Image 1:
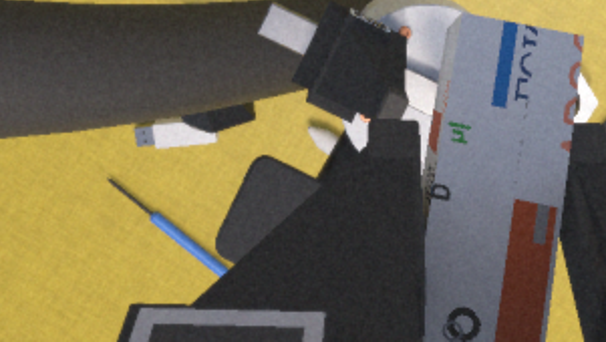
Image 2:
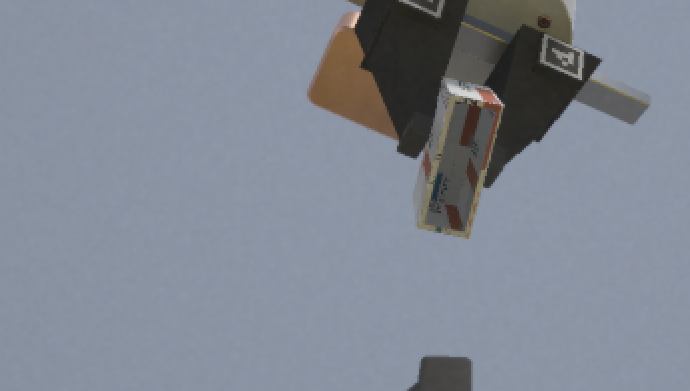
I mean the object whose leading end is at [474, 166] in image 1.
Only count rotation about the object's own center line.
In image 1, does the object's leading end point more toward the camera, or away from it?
Away
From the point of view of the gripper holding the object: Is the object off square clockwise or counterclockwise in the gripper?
Clockwise
